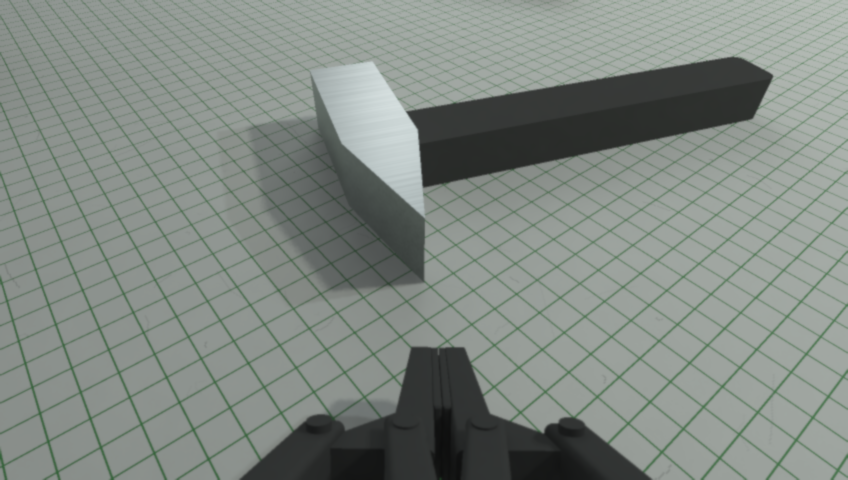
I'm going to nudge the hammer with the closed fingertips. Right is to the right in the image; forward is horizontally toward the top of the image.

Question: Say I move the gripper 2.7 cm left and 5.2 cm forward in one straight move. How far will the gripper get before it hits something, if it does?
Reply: All the way

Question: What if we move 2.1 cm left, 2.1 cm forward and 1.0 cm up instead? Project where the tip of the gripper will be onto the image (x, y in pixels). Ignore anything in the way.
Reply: [362, 296]

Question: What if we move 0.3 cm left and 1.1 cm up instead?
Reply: [426, 353]

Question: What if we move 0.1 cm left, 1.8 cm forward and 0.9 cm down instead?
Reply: [433, 343]
